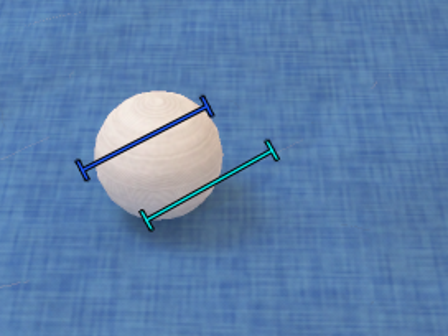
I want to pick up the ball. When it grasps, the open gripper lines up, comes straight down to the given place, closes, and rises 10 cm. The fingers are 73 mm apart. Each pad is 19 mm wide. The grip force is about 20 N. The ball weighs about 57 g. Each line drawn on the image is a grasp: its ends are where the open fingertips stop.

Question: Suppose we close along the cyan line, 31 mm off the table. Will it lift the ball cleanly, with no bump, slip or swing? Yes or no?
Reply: No
